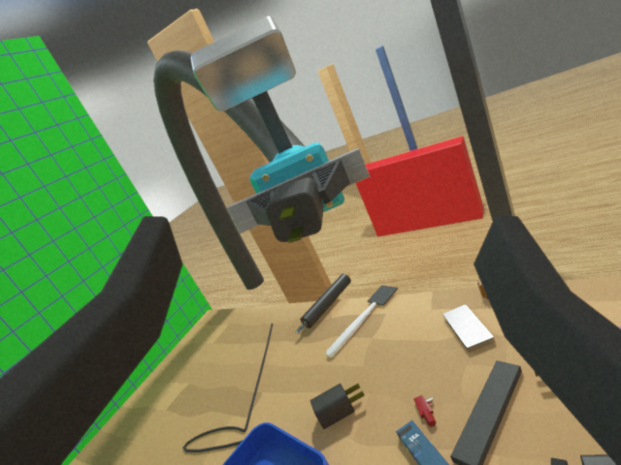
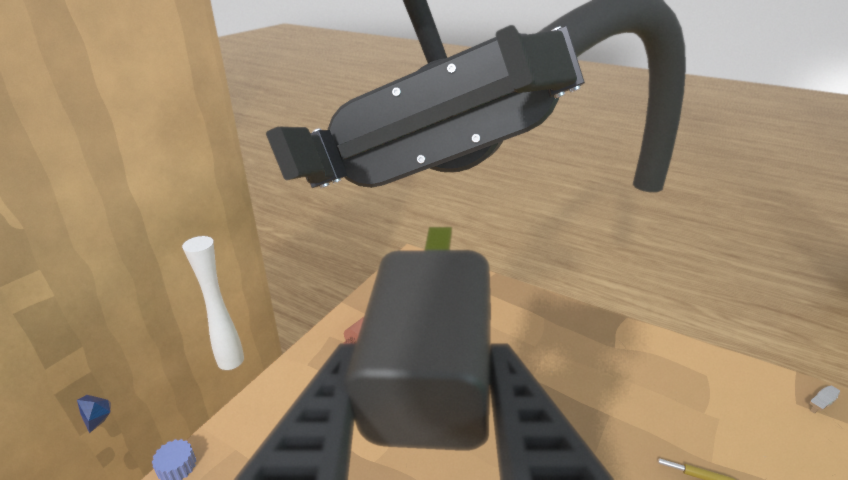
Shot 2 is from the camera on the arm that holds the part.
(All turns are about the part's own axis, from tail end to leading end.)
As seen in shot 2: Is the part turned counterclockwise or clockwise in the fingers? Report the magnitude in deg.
counterclockwise, 6°
